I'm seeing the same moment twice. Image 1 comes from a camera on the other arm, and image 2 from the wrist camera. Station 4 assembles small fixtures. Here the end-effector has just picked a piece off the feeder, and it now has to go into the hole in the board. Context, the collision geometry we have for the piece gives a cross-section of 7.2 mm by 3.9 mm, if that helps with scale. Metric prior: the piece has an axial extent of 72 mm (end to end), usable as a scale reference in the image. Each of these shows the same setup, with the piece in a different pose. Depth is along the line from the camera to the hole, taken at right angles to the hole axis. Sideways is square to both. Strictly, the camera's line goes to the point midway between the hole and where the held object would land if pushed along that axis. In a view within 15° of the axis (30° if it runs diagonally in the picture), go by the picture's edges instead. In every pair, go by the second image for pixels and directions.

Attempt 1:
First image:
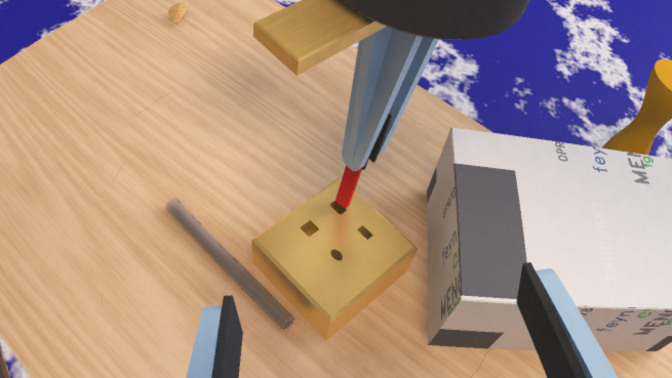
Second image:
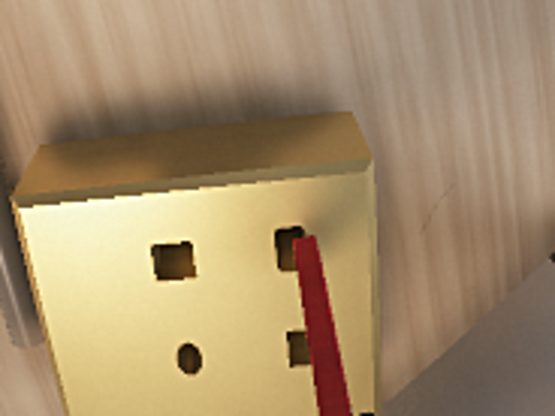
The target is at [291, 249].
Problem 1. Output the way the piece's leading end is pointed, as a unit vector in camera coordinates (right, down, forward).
[-0.03, -0.50, 0.87]

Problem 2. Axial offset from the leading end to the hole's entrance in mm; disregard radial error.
2 mm

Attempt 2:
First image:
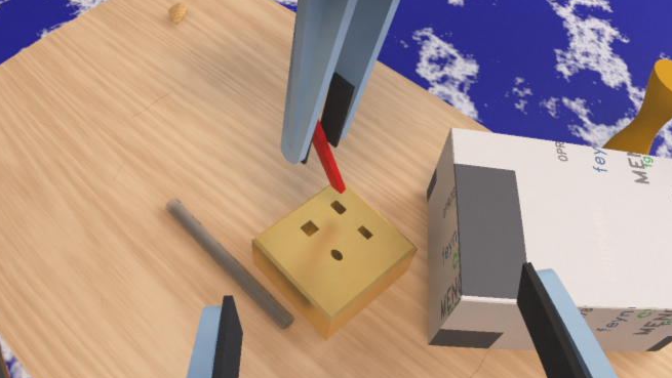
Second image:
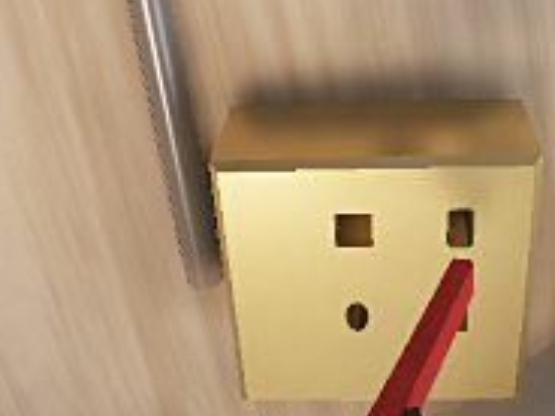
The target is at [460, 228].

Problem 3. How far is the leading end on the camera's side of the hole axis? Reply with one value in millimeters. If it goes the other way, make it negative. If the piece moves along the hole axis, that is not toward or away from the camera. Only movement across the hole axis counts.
1

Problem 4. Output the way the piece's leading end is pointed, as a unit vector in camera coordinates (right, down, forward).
[0.43, -0.39, 0.81]

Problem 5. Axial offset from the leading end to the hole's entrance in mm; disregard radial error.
18 mm

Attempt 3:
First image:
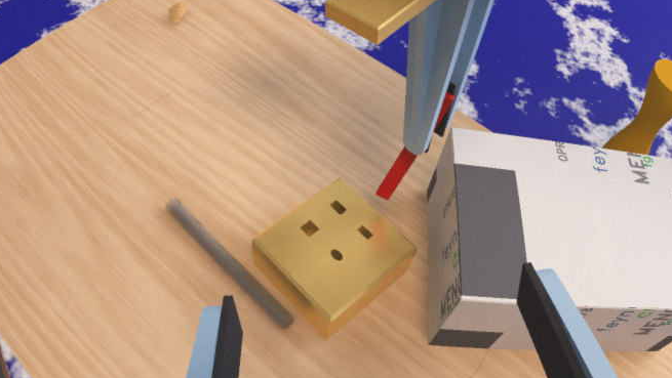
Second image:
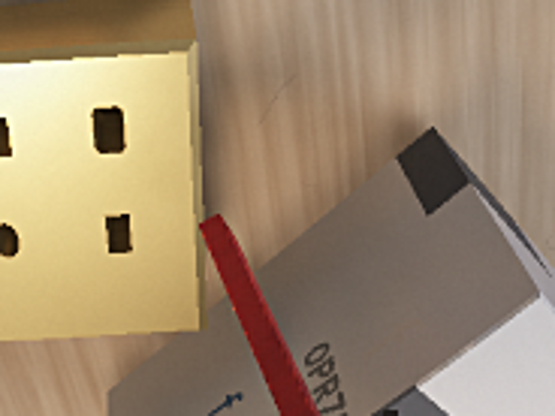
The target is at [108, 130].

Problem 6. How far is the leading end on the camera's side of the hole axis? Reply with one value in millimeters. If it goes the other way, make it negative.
-13

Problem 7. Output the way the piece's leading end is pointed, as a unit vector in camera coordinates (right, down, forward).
[-0.29, -0.60, 0.75]

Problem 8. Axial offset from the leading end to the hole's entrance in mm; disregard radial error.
11 mm

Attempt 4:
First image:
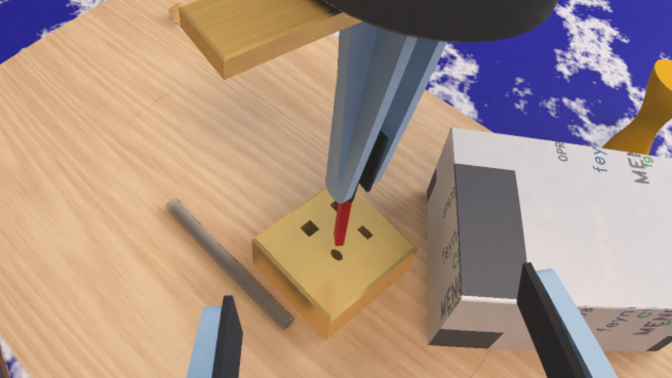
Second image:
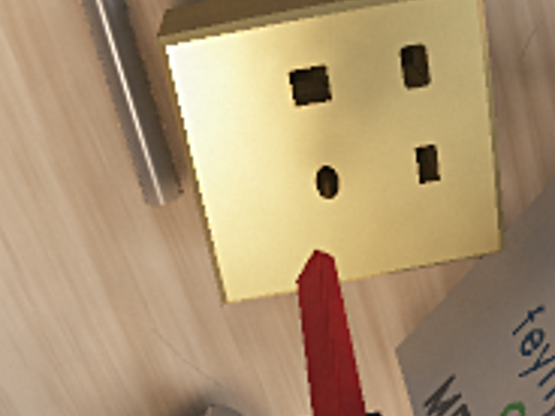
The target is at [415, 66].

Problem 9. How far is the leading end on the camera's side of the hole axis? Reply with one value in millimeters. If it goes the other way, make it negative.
-17

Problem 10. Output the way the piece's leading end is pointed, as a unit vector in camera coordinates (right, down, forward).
[0.00, -0.44, 0.90]

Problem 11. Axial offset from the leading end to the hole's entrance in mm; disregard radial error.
26 mm
